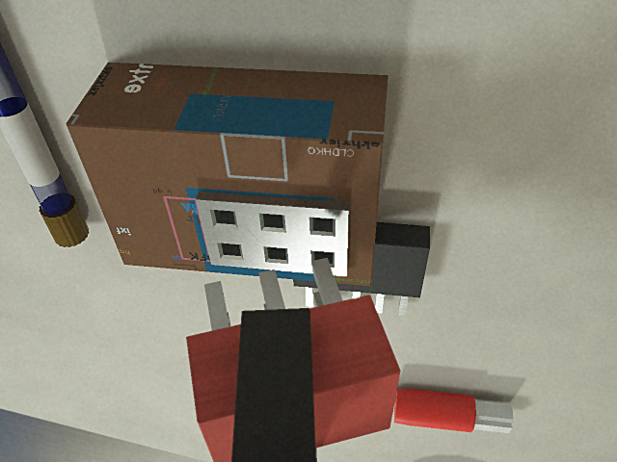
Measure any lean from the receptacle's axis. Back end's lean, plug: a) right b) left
a
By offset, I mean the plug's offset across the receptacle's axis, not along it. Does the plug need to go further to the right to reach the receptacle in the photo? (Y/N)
N
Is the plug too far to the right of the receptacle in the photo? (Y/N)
Y
